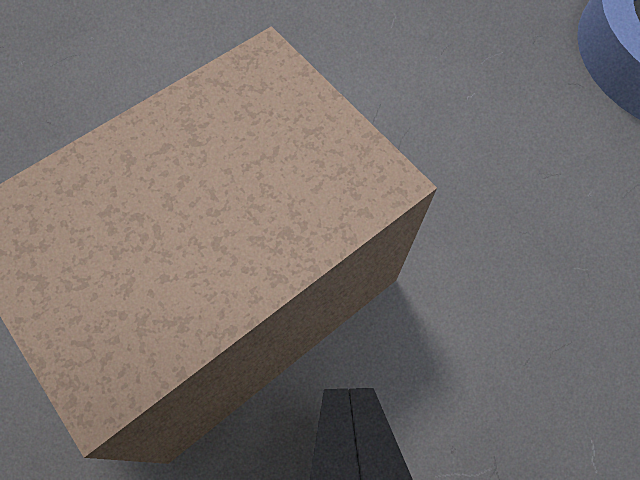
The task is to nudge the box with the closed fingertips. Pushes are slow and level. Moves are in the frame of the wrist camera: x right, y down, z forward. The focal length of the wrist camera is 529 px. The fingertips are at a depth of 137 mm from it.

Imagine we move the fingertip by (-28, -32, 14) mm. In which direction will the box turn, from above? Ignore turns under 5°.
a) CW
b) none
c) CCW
b
